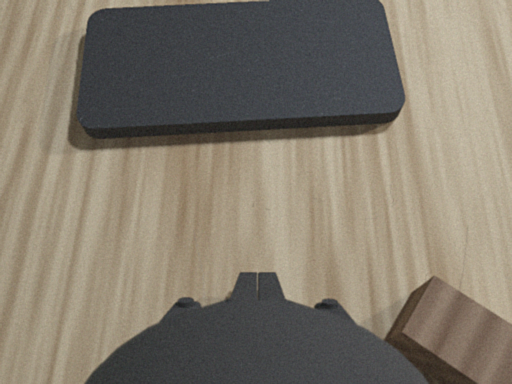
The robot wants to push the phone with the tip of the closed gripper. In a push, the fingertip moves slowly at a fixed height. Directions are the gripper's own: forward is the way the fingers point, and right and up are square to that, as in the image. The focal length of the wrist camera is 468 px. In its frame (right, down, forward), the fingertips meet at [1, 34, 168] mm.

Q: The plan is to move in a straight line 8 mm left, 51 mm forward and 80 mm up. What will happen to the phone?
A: It slides along with almost no turn.

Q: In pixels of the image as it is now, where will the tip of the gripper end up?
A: [242, 73]

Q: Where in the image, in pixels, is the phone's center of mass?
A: [239, 63]

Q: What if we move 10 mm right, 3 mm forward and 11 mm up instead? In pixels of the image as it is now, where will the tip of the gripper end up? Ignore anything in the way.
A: [286, 253]

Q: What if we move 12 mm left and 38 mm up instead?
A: [224, 179]

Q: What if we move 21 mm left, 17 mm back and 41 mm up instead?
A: [192, 176]
